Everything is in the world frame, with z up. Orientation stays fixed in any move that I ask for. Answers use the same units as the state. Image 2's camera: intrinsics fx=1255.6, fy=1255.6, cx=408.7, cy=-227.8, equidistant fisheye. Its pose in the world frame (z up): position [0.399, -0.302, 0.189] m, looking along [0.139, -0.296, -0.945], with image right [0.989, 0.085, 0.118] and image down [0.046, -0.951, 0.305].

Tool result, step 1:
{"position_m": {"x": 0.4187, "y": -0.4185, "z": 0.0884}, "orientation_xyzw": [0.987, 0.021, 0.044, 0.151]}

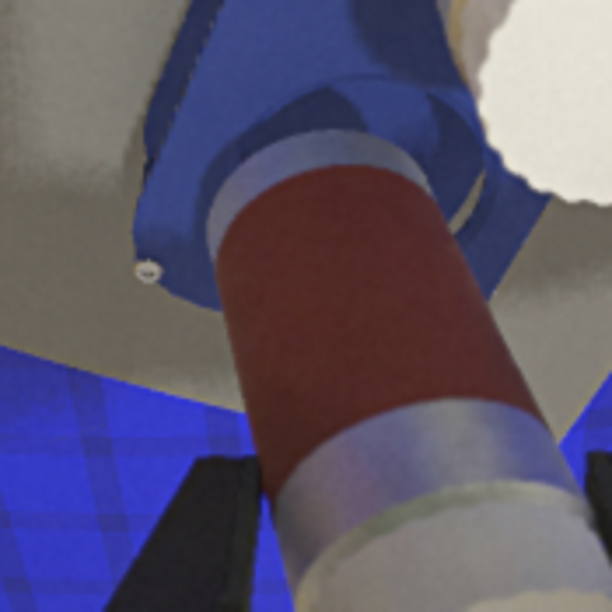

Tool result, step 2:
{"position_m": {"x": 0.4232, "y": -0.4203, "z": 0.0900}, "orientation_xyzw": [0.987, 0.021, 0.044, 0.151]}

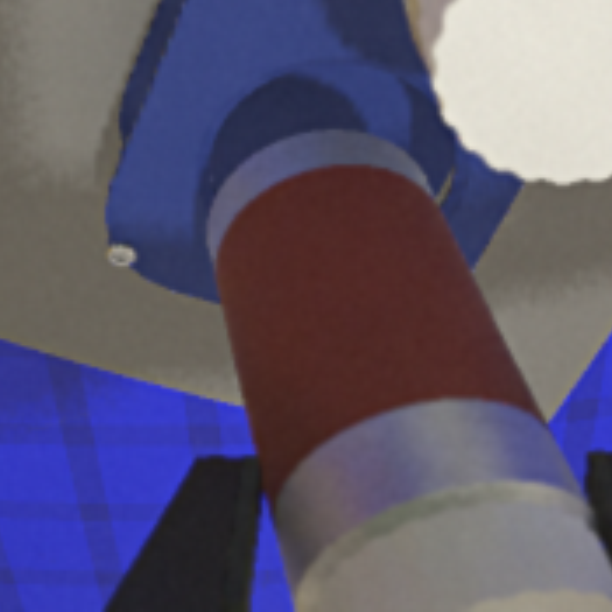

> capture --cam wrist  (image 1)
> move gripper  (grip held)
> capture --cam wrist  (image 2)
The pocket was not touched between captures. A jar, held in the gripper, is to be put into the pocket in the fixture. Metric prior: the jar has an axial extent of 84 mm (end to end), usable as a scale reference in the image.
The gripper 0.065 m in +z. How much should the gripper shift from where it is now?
{"x": 0.0000, "y": 0.0000, "z": 0.0650}
